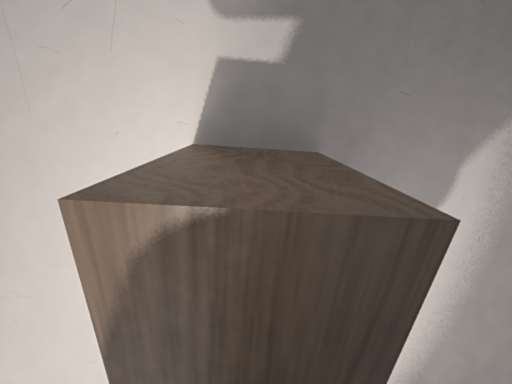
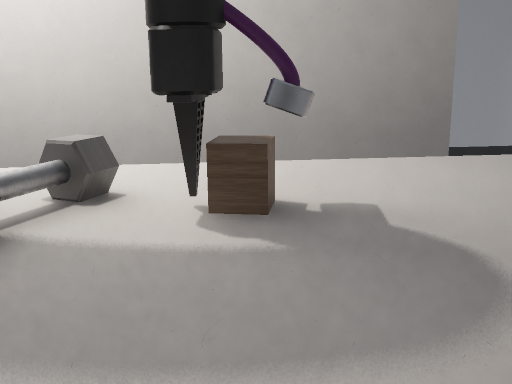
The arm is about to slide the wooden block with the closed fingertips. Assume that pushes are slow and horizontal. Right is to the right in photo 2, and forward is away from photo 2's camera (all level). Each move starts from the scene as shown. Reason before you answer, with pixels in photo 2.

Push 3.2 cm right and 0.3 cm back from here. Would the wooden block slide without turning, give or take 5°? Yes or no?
Center of mass: [242, 173]
Path: [193, 195] to [227, 195]
The line of the push goes through the center of mass.
That leaves almost no lever to turn it.
Answer: Yes

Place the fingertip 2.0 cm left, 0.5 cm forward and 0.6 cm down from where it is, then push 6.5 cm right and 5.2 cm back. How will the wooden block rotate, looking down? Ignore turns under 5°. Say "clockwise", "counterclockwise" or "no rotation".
Center of mass: [242, 173]
Path: [173, 200] to [239, 214]
Looking along the push, its line passes 3.5 cm right of the center of mass.
Pushing on the right turns it counterclockwise.
Answer: counterclockwise

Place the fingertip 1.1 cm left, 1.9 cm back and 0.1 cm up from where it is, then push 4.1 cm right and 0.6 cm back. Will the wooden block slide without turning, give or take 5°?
Center of mass: [242, 173]
Path: [178, 199] to [223, 200]
Looking along the push, its line passes 2.4 cm right of the center of mass.
Pushing on the right turns it counterclockwise.
Answer: No.

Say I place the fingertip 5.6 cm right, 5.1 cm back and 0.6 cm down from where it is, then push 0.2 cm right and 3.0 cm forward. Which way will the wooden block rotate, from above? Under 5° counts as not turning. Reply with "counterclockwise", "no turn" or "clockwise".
Center of mass: [242, 173]
Path: [251, 215] to [254, 206]
Looking along the push, its line passes 1.2 cm right of the center of mass.
Pushing on the right turns it counterclockwise.
Answer: counterclockwise

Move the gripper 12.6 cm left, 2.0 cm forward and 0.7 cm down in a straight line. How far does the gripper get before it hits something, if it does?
Path of the gripper's tip: [193, 195] to [68, 199]
Height above the table: 1.0 cm to 0.3 cm
After 9.3 cm, a finger hits the dumbbell at [97, 171].
Answer: About 9.3 cm

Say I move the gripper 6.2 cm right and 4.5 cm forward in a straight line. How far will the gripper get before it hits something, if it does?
Path of the gripper's tip: [193, 195] to [258, 184]
Height above the table: 1.0 cm to 1.0 cm
After 1.6 cm, a finger hits the wooden block at [211, 139].
Answer: About 1.6 cm
